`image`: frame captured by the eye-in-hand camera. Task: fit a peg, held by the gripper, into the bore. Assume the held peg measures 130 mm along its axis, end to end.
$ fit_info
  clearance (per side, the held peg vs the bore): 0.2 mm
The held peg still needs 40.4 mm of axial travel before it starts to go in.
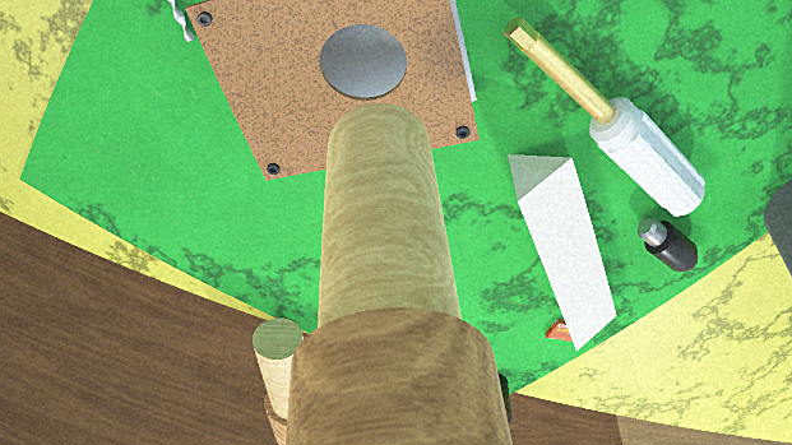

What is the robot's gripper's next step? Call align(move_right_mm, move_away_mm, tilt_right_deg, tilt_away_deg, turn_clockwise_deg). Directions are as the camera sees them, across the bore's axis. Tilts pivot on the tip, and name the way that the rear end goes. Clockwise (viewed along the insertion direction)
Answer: align(-7.3, -4.4, -4, 4, 0)
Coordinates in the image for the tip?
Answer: (378,147)
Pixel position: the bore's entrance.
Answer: (363,63)
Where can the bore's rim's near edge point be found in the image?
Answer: (366,24)
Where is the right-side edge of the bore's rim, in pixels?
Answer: (407,67)
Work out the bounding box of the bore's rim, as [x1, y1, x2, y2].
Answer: [319, 24, 407, 100]
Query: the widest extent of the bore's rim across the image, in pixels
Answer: 88
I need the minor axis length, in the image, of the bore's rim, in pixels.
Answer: 76
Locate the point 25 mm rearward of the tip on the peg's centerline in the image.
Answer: (382,201)
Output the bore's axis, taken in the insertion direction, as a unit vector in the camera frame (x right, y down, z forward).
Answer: [0.00, -0.62, 0.79]
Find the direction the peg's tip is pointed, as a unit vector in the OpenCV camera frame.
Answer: [-0.07, -0.57, 0.82]
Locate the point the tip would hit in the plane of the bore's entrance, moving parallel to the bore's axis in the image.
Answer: (383,76)
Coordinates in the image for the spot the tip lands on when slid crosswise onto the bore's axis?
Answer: (355,133)
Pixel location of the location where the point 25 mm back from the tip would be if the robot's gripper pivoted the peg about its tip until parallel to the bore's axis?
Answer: (375,205)
